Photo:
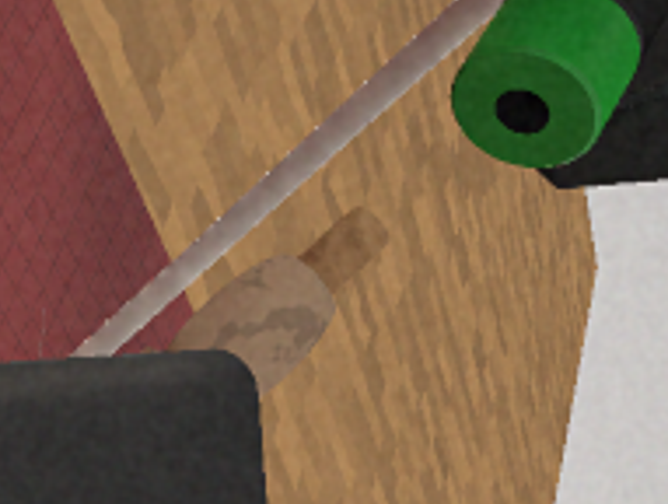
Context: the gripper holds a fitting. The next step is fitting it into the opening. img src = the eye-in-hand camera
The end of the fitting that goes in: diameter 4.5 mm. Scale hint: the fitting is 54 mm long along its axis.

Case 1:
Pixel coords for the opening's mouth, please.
[521, 111]
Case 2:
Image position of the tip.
[370, 225]
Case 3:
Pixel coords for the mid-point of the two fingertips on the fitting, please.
[81, 467]
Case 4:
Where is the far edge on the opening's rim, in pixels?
[509, 129]
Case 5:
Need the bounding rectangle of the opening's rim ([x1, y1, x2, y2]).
[494, 88, 549, 134]
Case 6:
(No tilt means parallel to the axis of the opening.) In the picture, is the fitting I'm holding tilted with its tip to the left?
No
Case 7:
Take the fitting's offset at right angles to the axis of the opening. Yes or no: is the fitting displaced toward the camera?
No
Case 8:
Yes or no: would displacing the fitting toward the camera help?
Yes
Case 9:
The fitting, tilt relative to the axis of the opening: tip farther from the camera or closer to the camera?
Closer
